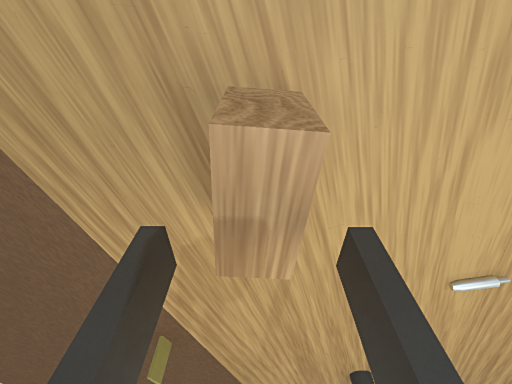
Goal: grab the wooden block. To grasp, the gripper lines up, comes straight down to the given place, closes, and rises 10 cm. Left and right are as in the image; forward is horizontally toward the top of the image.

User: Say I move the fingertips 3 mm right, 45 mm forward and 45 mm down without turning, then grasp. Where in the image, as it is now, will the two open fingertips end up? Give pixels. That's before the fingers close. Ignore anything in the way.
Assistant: (188, 99) and (339, 99)

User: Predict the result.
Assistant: It's held firmly, and lifts cleanly.

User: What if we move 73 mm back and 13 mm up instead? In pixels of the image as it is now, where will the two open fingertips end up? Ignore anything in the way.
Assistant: (193, 358) and (319, 359)

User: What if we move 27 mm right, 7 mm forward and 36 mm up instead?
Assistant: (230, 338) and (497, 340)

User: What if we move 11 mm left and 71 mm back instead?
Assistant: (178, 330) and (295, 330)

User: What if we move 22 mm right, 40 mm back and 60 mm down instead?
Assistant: (240, 219) and (334, 219)

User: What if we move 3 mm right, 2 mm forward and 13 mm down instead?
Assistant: (186, 219) and (339, 220)

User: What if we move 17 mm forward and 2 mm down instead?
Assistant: (163, 209) and (349, 209)

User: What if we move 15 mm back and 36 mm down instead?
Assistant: (196, 214) and (316, 215)
